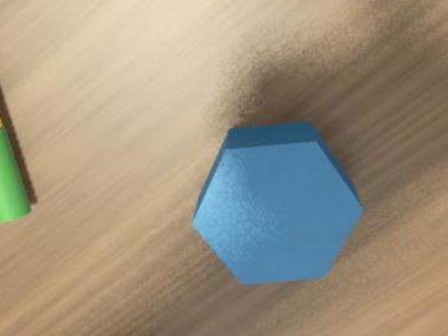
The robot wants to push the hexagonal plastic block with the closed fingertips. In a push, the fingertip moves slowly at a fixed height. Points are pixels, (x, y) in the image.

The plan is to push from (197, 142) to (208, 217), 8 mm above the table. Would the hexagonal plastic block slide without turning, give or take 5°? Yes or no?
No
